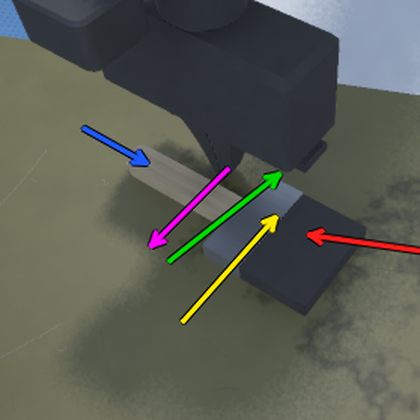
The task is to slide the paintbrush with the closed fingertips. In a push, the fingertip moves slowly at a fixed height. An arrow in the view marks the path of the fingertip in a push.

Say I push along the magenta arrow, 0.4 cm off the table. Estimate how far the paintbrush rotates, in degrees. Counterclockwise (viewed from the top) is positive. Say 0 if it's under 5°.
42
